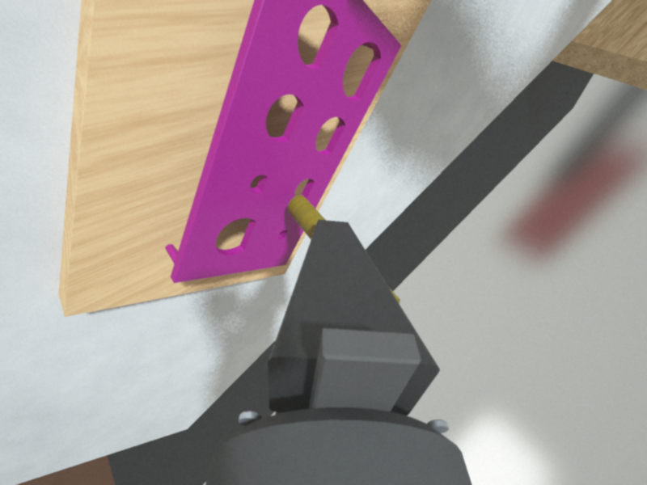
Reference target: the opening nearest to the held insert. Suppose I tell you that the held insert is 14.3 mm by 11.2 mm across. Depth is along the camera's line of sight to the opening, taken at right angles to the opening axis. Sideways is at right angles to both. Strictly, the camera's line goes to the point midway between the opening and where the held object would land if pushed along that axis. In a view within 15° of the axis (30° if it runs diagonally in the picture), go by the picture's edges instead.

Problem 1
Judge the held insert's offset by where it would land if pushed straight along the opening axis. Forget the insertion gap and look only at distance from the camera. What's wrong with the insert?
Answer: Too close to the camera.
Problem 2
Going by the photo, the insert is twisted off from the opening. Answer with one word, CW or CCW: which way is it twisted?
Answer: CCW
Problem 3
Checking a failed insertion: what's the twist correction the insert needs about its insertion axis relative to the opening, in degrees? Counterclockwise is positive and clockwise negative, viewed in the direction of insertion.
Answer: -36°
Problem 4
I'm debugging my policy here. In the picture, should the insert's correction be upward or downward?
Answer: Upward
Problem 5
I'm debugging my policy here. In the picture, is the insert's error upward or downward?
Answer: Downward
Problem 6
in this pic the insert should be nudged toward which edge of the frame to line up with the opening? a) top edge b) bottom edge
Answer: a
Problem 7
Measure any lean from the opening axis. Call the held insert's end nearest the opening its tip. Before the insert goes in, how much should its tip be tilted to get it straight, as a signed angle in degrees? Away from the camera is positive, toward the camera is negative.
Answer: -13°
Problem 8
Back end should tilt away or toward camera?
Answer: away
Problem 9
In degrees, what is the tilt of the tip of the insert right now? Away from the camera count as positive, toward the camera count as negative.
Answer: +13°
